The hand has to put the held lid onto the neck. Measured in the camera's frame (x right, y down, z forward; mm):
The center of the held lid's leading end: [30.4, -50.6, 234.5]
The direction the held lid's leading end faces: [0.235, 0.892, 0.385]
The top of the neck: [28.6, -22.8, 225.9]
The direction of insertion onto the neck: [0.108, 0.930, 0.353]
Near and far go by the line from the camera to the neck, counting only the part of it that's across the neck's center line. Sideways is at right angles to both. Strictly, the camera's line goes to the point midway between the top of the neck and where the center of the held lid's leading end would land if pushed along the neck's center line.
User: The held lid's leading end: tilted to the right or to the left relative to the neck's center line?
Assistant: Right

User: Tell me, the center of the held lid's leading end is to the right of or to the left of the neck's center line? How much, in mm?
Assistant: Right, 2.4 mm

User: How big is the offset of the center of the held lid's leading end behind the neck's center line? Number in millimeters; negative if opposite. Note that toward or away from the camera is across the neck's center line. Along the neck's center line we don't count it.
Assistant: 18.2

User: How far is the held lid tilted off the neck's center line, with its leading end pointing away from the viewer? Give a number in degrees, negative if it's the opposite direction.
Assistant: 3
